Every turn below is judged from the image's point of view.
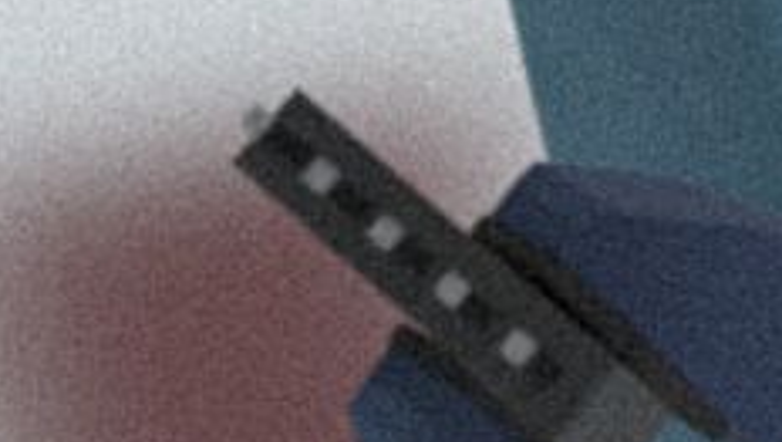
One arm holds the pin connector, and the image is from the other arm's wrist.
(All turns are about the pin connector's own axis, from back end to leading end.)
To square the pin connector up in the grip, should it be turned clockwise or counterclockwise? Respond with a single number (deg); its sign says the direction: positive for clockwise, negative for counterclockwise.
-5
